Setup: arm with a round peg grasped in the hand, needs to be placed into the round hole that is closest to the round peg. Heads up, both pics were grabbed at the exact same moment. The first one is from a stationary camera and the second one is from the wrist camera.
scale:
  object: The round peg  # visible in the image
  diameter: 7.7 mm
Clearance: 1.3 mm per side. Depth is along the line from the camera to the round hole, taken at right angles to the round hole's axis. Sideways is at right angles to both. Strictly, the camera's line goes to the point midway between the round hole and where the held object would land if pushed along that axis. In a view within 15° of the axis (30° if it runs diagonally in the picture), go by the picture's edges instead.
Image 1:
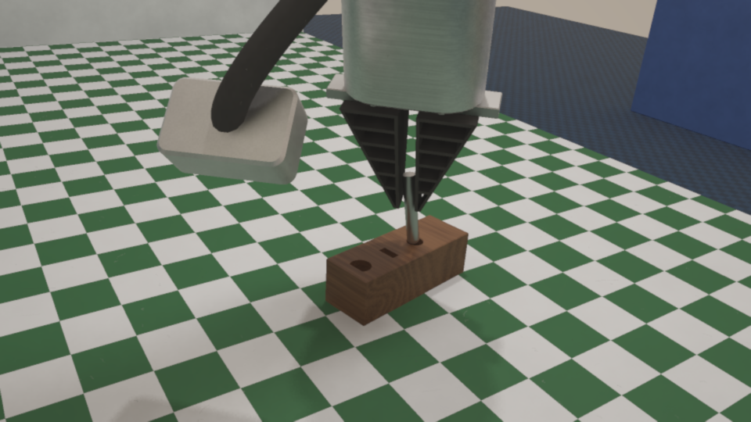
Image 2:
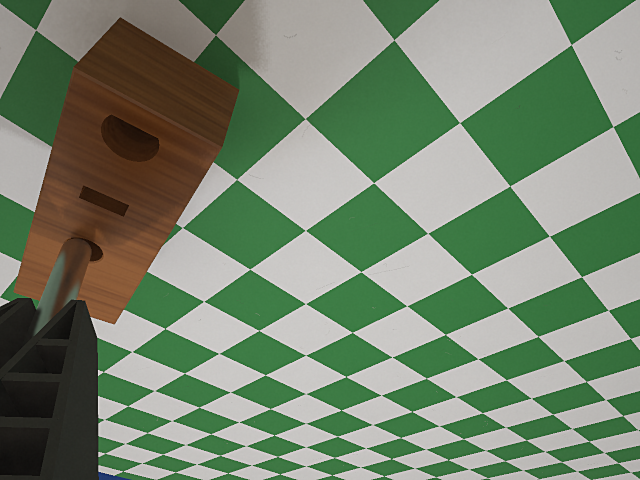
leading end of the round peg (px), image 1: (413, 243)
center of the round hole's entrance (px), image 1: (414, 240)
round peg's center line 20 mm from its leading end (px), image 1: (411, 213)
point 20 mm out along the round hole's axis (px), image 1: (417, 211)
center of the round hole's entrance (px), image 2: (83, 250)
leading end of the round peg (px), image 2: (79, 242)
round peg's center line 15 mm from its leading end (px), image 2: (65, 282)
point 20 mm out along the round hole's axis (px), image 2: (53, 306)
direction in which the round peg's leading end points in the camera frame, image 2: [-0.13, -0.72, 0.69]
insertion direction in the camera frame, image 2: [0.01, -0.73, 0.68]
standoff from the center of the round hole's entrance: 0.3 mm
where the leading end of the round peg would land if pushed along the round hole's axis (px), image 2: (79, 242)
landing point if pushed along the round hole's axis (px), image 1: (413, 243)

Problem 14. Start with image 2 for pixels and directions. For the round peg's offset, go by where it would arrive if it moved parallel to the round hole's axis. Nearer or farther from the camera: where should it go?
farther

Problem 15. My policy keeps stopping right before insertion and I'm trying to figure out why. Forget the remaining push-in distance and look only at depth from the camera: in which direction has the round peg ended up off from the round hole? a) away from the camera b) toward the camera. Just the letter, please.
b

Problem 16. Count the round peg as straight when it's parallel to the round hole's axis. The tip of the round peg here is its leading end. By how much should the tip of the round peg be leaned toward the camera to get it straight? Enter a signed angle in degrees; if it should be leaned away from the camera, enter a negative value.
5°

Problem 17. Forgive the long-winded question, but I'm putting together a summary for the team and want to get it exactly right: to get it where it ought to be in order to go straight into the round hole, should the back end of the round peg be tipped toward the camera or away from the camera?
Away

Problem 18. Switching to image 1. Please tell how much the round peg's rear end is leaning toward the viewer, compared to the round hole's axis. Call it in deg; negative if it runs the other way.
0
